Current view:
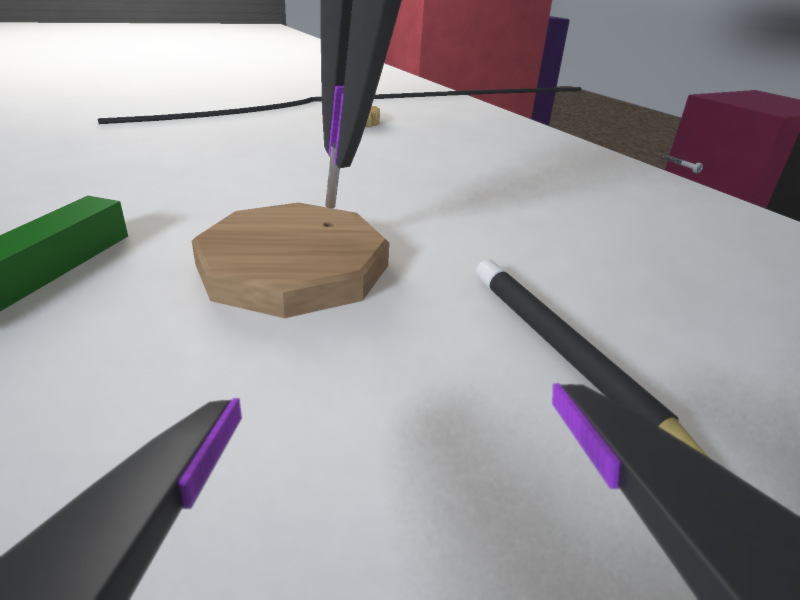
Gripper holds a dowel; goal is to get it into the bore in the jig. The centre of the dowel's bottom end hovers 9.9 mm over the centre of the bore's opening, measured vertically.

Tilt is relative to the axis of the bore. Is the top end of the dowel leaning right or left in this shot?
Right.
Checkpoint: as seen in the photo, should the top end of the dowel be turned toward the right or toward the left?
left
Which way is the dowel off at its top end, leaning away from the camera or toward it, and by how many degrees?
Toward the camera, 14°
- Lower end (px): [330, 205]
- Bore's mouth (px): [329, 224]
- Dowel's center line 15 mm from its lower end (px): [333, 178]
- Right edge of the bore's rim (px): [334, 224]
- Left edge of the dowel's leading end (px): [325, 205]
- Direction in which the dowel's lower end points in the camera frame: [-0.17, 0.70, 0.69]
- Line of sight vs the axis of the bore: 66°
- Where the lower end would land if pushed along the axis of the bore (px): [330, 224]
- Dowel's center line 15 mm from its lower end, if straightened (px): [329, 175]
